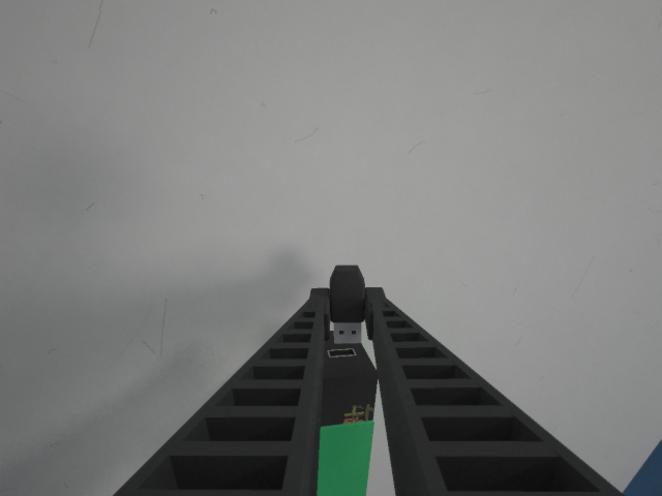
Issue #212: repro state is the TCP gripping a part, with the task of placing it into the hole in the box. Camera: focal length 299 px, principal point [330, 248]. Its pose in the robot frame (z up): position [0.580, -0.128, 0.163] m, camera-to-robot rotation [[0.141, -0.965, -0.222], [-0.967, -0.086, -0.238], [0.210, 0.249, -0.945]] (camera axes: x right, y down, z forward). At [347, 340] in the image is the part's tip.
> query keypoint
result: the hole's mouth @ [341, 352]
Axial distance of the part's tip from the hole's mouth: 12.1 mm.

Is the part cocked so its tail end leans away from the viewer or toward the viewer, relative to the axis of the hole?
Toward
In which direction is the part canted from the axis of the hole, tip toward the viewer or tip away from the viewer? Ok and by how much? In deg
Away, 5°
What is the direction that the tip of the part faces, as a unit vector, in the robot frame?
[-0.98, -0.18, -0.05]
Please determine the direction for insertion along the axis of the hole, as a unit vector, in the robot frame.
[-1.00, -0.08, 0.00]
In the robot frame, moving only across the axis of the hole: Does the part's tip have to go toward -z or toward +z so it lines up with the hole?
-z
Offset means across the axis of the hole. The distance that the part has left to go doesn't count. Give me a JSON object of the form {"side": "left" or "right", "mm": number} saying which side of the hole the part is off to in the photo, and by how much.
{"side": "right", "mm": 2}
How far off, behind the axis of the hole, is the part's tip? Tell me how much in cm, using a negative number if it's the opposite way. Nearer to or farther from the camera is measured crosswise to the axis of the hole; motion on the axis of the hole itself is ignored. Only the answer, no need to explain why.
-0.9
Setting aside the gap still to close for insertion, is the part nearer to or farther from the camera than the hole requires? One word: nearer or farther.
nearer
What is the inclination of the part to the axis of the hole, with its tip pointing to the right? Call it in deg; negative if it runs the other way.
+4
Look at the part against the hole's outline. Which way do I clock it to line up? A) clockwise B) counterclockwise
B
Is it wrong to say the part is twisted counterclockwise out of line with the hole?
Yes
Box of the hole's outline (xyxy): [328, 349, 355, 356]
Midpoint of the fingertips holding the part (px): [346, 300]
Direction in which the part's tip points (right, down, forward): [0.02, 0.95, 0.31]
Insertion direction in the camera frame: [-0.06, 0.97, 0.24]
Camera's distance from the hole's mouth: 15.3 cm
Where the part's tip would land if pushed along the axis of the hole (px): [345, 364]
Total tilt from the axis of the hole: 6°
